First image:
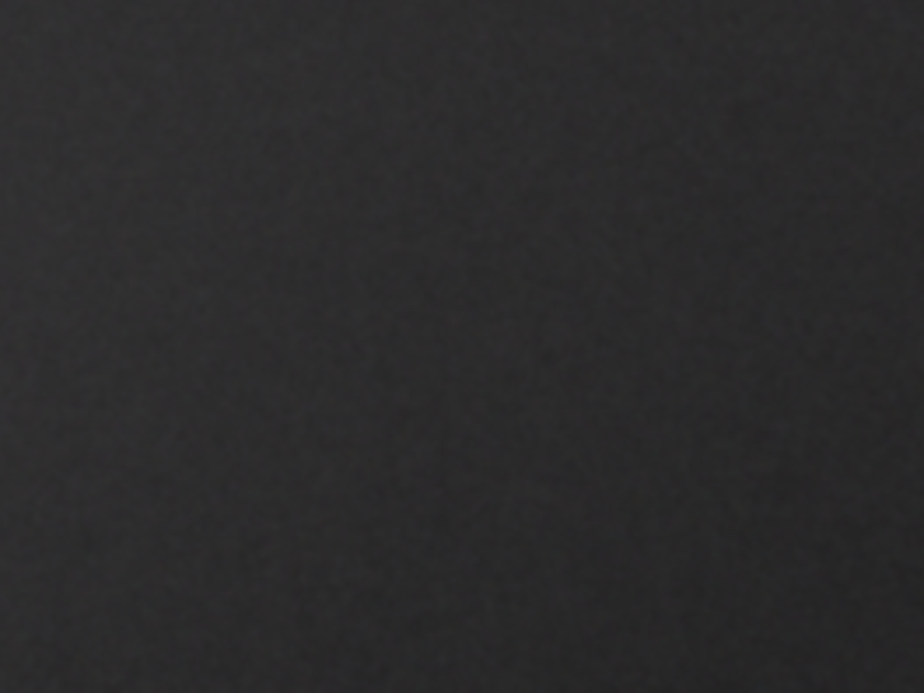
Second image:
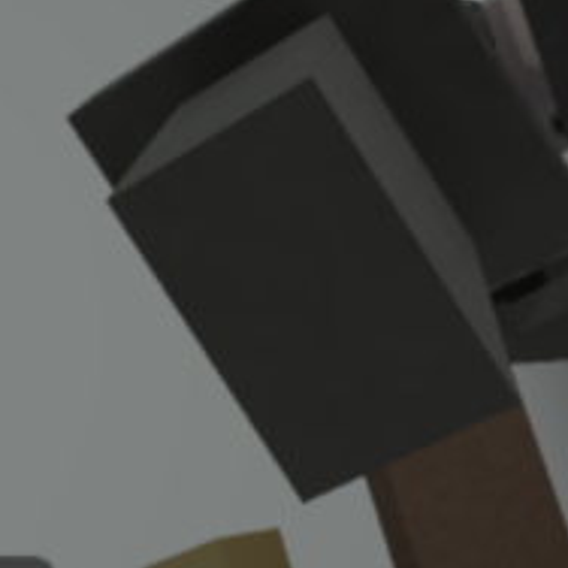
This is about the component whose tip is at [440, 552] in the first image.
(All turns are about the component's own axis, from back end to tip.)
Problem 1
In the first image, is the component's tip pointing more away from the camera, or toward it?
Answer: away

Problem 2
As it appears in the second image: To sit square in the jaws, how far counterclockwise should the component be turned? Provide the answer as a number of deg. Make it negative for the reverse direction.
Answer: -11

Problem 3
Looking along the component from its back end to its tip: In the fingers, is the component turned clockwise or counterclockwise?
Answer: clockwise

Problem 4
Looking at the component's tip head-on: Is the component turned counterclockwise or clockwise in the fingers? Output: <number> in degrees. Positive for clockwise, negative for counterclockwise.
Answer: -11
